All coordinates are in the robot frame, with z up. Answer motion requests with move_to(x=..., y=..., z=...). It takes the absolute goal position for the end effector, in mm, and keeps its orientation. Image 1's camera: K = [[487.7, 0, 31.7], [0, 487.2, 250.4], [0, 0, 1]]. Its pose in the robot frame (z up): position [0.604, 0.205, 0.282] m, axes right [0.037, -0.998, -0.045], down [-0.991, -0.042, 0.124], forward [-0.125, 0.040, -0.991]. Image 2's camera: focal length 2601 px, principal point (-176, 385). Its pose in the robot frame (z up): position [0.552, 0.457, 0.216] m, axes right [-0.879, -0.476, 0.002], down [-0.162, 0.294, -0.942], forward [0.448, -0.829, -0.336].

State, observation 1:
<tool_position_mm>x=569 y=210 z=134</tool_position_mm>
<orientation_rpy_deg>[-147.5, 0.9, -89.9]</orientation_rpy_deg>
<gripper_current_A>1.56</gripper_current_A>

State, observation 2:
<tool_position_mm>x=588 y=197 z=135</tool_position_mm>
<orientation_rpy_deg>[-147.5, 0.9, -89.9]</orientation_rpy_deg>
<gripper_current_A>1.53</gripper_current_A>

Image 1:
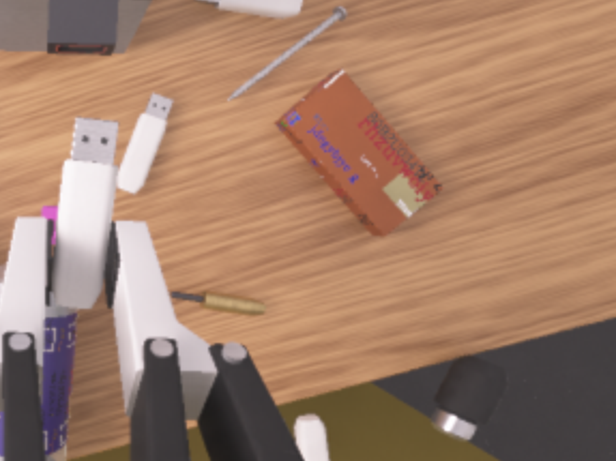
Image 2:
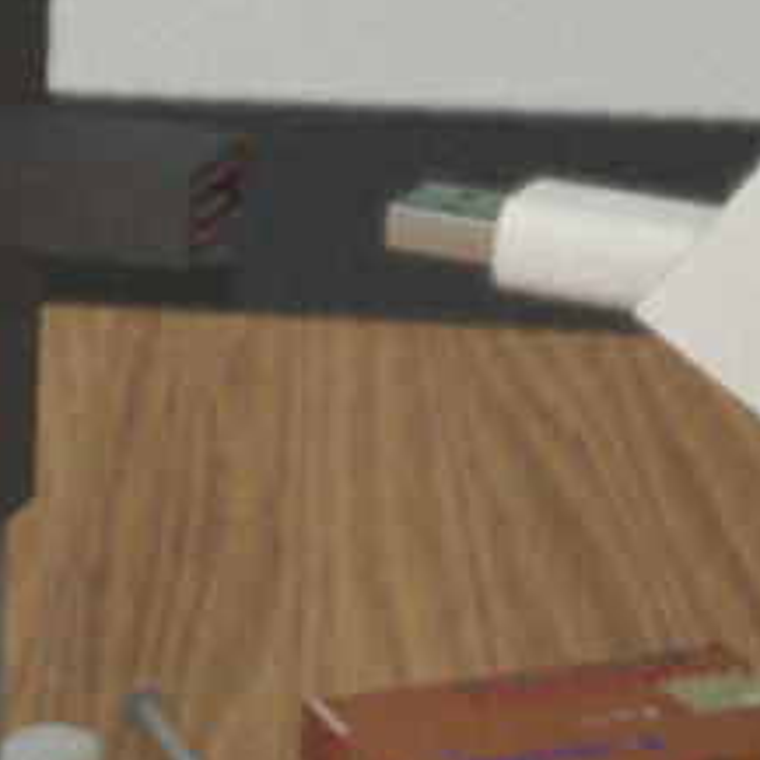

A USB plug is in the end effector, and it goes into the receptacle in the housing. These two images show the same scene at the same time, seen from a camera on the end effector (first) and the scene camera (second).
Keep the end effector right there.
move_to(x=588, y=197, z=135)
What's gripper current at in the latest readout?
1.53 A
